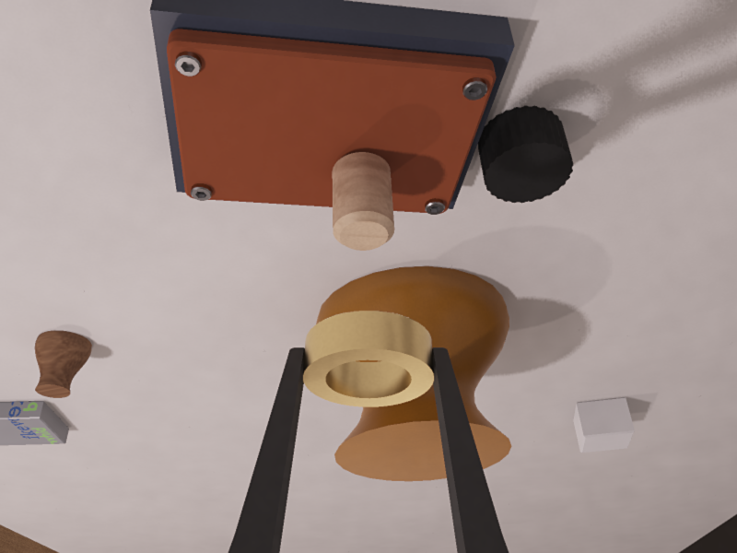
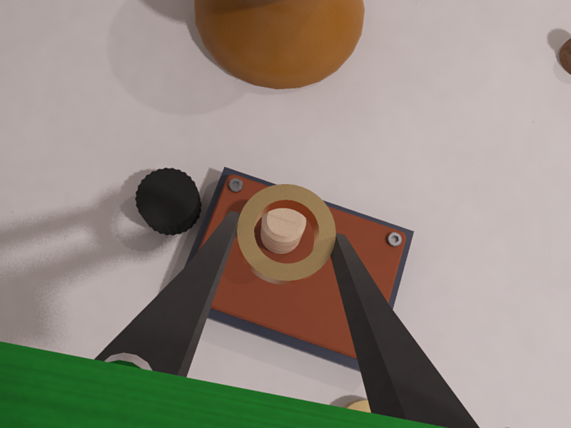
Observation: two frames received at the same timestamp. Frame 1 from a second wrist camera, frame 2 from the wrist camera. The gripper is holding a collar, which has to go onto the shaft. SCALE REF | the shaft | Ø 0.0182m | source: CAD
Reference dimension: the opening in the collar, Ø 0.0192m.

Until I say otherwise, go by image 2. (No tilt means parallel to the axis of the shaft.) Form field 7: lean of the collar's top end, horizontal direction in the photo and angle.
Right, 2°
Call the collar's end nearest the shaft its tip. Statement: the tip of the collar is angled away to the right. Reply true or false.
false
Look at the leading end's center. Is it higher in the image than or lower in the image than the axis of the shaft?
lower
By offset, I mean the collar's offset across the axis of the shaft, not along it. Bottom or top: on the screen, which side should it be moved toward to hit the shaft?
top
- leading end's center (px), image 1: (368, 343)
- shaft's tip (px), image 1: (363, 236)
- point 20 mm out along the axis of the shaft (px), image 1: (366, 294)
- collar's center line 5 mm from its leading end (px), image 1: (368, 362)
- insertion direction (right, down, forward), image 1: [-0.04, -0.83, 0.56]
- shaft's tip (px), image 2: (284, 219)
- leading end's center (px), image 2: (283, 237)
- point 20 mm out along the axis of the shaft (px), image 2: (287, 205)
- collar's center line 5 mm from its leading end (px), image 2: (285, 234)
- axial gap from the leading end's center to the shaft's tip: 45 mm
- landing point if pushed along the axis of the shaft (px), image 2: (276, 264)
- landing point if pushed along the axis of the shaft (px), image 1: (362, 194)
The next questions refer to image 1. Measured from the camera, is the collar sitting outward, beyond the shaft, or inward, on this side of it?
Inward
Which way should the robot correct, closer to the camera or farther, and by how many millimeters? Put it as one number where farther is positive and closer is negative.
+19 mm
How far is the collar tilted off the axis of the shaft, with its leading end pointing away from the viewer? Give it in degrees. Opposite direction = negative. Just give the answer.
+1
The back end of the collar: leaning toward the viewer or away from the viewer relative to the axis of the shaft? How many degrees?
1 degree toward
